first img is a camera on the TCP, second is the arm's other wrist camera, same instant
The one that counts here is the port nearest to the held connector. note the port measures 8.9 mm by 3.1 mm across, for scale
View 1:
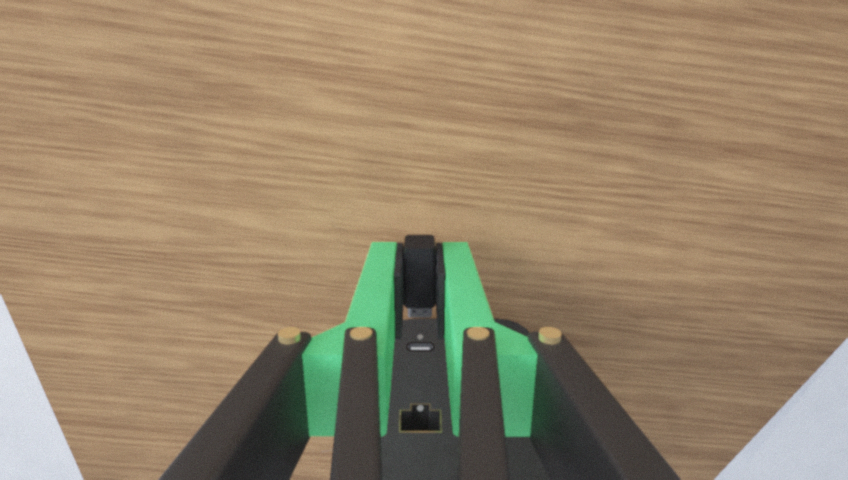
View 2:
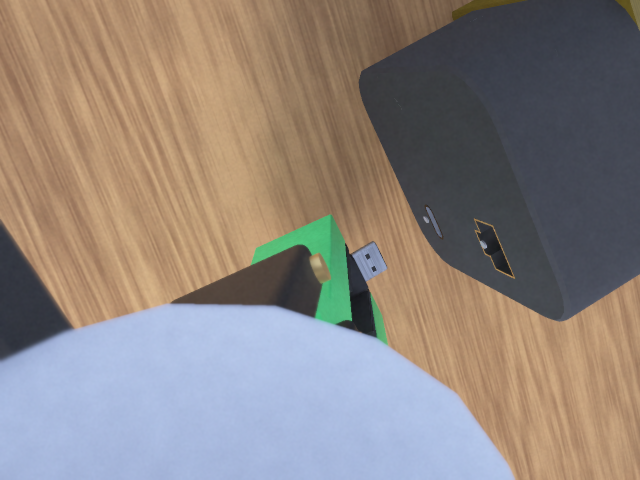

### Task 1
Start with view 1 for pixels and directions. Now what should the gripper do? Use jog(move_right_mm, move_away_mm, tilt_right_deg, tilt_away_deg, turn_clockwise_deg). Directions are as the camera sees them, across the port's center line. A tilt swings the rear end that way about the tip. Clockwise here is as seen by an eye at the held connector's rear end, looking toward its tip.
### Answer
jog(0.2, 0.1, 0, 0, 0)
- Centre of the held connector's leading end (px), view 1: (419, 315)
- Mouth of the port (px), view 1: (420, 346)
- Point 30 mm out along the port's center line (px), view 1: (420, 284)
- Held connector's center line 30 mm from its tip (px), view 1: (419, 246)
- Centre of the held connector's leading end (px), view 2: (380, 254)
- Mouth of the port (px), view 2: (434, 222)
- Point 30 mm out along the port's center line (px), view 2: (331, 282)
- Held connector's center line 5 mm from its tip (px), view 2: (363, 264)
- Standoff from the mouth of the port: 16.0 mm
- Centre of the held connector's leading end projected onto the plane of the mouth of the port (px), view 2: (434, 222)
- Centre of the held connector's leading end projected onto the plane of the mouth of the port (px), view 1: (419, 347)
